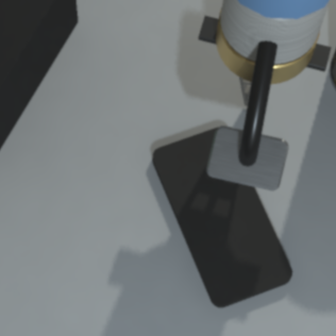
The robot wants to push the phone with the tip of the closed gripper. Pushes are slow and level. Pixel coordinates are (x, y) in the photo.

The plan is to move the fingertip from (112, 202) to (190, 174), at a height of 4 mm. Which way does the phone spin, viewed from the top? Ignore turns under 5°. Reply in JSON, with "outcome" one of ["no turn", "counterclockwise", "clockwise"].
{"outcome": "clockwise"}
